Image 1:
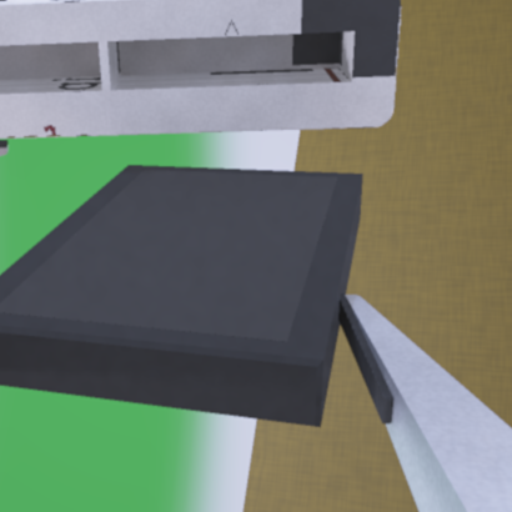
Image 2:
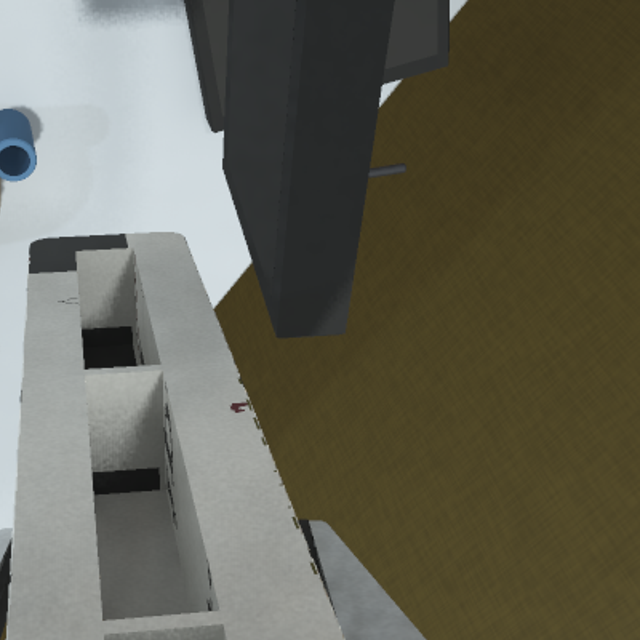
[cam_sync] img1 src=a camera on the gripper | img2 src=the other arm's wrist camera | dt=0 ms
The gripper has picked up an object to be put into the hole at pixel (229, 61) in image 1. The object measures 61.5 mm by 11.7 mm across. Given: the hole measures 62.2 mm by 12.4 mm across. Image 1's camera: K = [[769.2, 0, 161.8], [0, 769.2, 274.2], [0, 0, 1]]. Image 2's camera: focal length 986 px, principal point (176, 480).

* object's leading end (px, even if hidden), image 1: (241, 189)
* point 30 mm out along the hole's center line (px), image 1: (231, 83)
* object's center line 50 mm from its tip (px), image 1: (193, 263)
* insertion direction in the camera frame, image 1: [0.07, -0.41, 0.91]
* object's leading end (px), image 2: (276, 245)
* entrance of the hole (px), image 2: (112, 299)
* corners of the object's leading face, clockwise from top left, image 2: (226, 173), (273, 171), (338, 334), (279, 338)
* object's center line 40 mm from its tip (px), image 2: (294, 25)
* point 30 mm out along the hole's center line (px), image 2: (102, 134)
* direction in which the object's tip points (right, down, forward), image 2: [0.00, 0.72, 0.69]
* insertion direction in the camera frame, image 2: [0.02, 0.86, 0.51]
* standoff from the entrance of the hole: 8.0 mm
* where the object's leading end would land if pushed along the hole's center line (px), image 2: (275, 285)
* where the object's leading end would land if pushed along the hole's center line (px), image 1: (240, 180)
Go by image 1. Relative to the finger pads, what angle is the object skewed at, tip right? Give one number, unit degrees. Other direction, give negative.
16
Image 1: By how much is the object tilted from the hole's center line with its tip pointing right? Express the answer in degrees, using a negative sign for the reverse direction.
13
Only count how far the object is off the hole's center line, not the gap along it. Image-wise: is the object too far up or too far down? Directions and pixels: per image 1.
Too far down
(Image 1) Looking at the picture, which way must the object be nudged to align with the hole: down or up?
Up
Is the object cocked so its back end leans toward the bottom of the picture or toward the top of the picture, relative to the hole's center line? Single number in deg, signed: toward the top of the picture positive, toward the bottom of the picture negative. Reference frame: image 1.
-1
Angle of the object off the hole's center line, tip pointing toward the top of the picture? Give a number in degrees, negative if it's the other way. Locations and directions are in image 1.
1
